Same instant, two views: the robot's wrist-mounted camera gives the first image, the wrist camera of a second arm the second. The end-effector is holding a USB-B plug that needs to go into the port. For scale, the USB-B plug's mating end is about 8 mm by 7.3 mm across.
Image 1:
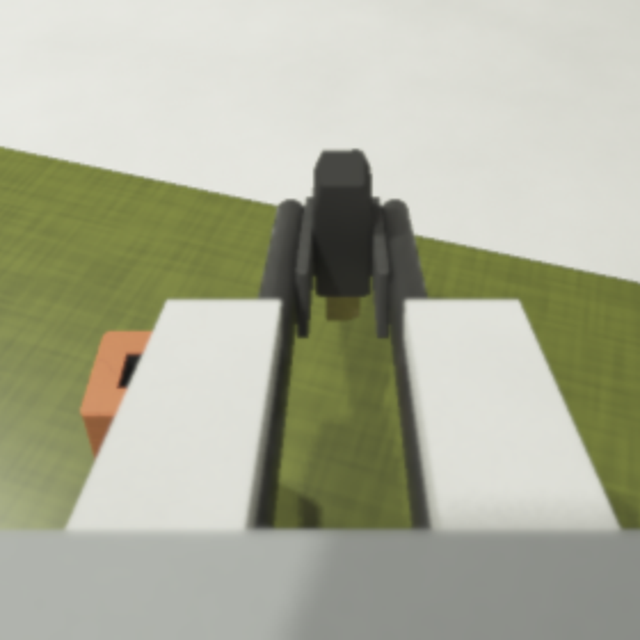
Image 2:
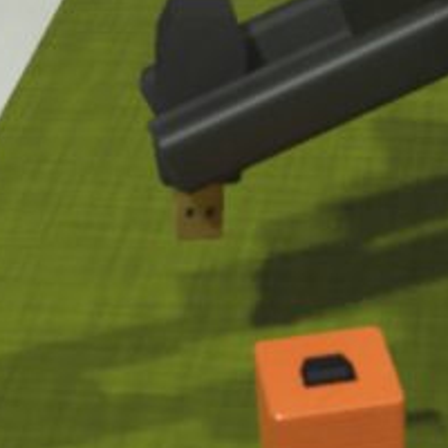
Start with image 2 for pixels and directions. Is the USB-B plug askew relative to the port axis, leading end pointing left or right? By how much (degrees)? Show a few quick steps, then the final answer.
Leading end at (196, 229)
30 mm back along its center line: (200, 74)
If it were straight, that would be at (182, 75)
The difference has a component of 17.4 px right
At about 6.14 px/mm, that's 17.4 / 6.14 = 2.8 mm
Its tail end leans asin(2.8 / 30) = 5° that way, so its leading end points left
Answer: left, 5 degrees

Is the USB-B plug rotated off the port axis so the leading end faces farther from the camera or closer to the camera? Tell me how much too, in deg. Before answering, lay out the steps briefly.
Leading end at (196, 229)
30 mm back along its center line: (200, 74)
If it were straight, that would be at (182, 75)
The difference has a component of 0.7 px farther from the camera
At about 2.91 px/mm, that's 0.7 / 2.91 = 0.2 mm
Its tail end leans asin(0.2 / 30) = 0° that way
Answer: 0 degrees

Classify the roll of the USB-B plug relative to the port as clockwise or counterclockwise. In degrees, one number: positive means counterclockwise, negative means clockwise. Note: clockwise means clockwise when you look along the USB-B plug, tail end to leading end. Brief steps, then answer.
Across its leading end, its midline runs from (173, 230) to (219, 228)
Matched to the port, that would run from (173, 230) to (219, 228)
So it's rolled about 0°
Answer: 0

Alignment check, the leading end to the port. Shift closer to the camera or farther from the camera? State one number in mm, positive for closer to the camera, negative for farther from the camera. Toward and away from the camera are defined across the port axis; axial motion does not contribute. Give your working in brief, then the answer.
Image 2: leading end at (196, 229), port at (327, 369)
Image 1: leading end at (343, 306), port at (140, 370)
Let g be the gap along the axis, d the offset away from image 2's camera, and s the offset to the right in image 2
s ≈ -19.7 mm
In image 2 it looks 25.3 mm out along the axis: 0.79 g + 0.61 d + 0.03 s = 25.3
In image 1 it looks 44.3 mm across the axis (right is positive): 0.89 d - 0.46 s = 44.3
Solving: g = 2.2 mm, d = 39.6 mm
Answer: 39.6

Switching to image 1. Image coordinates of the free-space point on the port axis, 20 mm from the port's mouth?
(126, 303)

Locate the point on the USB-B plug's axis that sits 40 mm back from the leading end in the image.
(342, 176)

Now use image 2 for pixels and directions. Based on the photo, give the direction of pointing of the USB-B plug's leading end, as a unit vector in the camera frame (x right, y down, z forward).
[-0.07, 0.82, 0.56]

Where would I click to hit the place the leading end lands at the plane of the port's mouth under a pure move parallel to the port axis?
(197, 239)

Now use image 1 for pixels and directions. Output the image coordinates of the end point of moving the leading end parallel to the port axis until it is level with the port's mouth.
(343, 312)

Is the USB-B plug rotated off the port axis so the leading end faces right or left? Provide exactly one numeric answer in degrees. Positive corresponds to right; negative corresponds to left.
1

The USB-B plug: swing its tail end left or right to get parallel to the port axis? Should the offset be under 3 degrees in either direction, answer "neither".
neither
